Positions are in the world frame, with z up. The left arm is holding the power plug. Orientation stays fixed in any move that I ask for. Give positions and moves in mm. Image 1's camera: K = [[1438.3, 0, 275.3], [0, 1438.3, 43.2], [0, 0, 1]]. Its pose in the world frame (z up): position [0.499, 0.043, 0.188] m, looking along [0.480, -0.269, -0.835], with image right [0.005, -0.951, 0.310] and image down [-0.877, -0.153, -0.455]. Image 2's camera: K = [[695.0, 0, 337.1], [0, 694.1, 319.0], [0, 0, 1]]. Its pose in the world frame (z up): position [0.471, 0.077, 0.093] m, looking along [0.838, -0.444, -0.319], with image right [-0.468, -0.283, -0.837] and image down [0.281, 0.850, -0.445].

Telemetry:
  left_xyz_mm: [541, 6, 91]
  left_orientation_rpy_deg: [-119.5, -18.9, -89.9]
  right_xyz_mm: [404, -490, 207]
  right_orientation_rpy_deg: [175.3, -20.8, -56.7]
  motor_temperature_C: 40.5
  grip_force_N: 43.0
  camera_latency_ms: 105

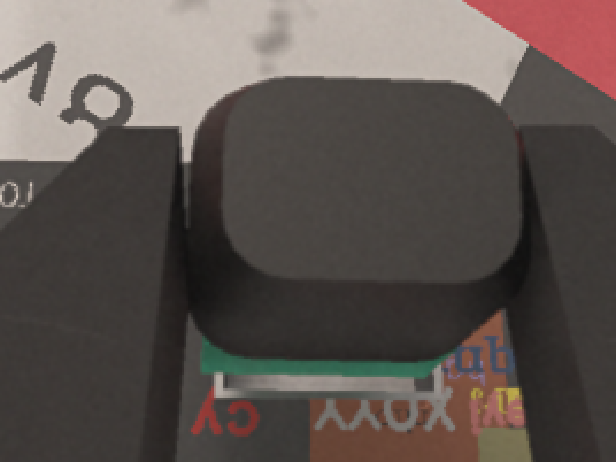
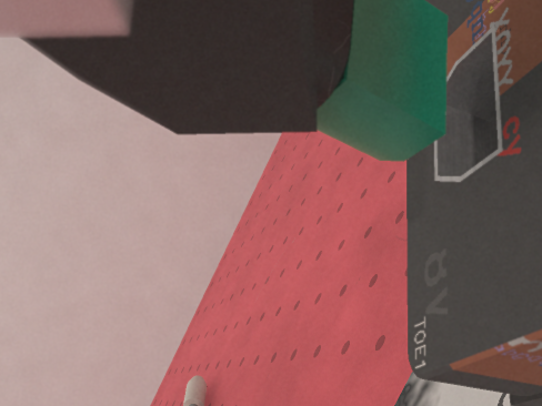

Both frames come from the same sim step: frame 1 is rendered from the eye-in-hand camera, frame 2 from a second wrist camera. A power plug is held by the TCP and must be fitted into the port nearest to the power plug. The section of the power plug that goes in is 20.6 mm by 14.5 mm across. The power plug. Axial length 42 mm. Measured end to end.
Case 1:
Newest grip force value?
43.0 N
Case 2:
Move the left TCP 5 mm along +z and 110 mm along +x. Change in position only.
[110, 0, 5]
